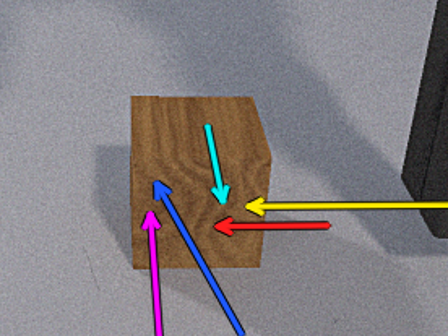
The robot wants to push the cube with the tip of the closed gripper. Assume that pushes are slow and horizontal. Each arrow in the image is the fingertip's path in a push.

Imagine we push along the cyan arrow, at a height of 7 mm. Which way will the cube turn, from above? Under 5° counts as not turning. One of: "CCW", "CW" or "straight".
CW

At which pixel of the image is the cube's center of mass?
(194, 180)

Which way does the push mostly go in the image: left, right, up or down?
down

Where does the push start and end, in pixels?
From (207, 126) to (223, 201)
